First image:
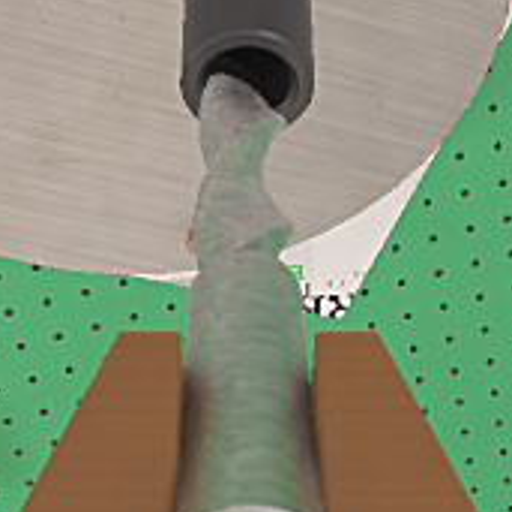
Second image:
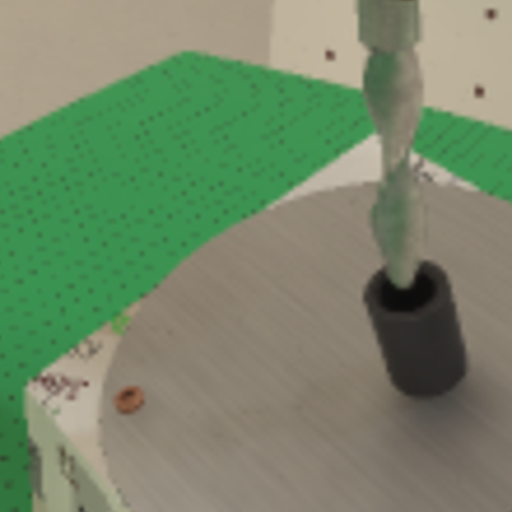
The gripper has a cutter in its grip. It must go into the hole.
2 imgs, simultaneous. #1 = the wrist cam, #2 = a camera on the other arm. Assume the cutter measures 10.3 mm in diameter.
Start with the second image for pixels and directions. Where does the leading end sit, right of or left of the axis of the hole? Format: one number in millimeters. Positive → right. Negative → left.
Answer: -0.4

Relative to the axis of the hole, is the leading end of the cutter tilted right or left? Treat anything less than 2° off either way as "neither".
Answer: Left

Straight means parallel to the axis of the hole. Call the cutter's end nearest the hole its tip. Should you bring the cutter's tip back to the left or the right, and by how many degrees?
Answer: The right, 13°

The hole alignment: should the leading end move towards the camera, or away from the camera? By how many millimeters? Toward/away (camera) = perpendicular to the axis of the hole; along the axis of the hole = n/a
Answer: 0.6 mm towards

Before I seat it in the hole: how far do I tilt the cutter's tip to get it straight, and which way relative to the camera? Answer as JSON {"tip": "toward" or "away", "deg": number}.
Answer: {"tip": "away", "deg": 13}

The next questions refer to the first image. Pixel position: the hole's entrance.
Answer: [247, 87]

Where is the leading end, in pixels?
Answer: [241, 104]

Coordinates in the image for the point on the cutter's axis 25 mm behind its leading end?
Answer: [243, 198]

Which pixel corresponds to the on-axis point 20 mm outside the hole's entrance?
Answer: [247, 203]

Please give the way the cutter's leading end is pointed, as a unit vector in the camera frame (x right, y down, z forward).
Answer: [-0.01, -0.56, 0.83]

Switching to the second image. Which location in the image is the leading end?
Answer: [399, 274]

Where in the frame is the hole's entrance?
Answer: [406, 288]

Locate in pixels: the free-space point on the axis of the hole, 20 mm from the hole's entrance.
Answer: [382, 208]

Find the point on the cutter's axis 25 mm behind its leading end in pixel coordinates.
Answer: [395, 150]

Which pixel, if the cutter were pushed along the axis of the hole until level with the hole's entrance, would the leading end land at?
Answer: [403, 286]

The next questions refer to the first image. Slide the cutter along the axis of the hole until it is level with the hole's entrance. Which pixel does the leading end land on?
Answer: [242, 86]
